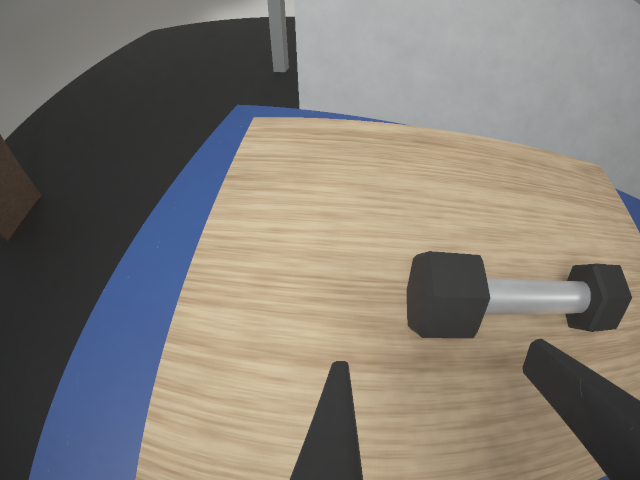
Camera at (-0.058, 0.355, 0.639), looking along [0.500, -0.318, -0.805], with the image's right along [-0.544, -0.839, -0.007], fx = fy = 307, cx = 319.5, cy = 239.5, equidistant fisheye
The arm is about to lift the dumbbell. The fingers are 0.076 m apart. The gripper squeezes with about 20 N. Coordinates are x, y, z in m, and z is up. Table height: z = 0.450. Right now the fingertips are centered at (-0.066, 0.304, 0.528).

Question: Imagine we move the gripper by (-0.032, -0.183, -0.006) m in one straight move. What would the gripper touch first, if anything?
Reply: Nothing

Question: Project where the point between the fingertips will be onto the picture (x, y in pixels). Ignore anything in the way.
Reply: (618, 230)

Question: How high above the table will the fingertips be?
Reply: 0.071 m

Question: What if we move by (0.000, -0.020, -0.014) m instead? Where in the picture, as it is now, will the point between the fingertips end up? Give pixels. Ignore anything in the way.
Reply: (467, 348)

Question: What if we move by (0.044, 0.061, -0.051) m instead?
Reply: (268, 387)

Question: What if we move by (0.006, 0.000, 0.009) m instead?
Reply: (445, 351)

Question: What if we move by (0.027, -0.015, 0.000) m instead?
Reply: (432, 298)

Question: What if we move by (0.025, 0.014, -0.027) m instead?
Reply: (368, 358)

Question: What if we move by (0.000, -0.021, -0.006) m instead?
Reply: (475, 342)

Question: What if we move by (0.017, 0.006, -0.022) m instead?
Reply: (395, 360)

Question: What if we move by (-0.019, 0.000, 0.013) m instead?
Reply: (493, 399)
